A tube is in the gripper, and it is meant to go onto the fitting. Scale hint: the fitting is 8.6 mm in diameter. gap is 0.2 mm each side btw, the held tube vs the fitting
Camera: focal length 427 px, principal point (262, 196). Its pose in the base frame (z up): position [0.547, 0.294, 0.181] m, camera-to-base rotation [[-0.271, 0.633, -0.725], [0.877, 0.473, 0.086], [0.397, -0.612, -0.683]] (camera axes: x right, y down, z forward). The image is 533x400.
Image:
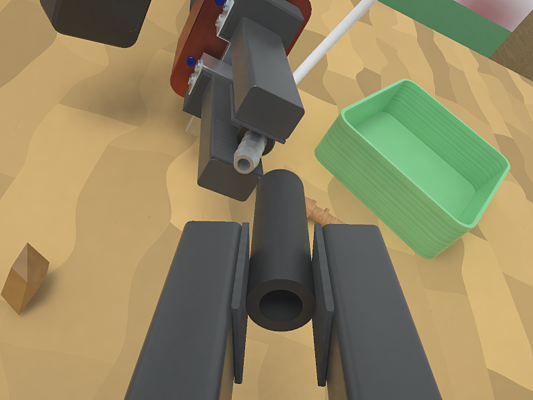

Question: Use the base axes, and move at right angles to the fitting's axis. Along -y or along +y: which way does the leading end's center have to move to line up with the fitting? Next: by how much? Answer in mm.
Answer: -y, 13.4 mm

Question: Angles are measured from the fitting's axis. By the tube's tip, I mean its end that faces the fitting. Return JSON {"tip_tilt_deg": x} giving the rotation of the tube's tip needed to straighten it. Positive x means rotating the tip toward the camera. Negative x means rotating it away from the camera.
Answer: {"tip_tilt_deg": 4}

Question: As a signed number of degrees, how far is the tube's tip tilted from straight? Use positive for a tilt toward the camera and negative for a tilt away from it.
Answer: -4°

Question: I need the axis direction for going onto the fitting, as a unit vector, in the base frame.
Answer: [-0.98, -0.01, -0.20]

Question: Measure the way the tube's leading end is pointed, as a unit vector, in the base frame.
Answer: [-0.95, -0.13, -0.28]

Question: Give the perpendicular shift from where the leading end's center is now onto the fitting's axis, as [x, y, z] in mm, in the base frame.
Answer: [0.6, -13.4, -1.9]

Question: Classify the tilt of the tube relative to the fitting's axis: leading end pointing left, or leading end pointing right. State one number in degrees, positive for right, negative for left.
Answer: -7

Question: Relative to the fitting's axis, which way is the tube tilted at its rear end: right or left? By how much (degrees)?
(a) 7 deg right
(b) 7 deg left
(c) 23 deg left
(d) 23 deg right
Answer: a

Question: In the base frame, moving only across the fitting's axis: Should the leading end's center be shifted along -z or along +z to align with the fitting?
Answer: -z

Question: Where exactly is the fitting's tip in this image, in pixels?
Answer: (243, 164)

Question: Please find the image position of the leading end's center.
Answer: (280, 189)

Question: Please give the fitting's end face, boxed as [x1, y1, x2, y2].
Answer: [233, 155, 253, 173]

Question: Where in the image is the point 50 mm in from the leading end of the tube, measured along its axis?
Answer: (280, 305)

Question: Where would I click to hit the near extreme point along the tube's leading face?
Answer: (288, 169)

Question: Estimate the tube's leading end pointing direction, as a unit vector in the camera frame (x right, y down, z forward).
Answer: [0.03, -0.49, 0.87]

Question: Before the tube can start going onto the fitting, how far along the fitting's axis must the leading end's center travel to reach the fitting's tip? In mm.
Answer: 6.8 mm

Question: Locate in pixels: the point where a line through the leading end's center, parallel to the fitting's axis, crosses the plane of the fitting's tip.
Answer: (283, 179)
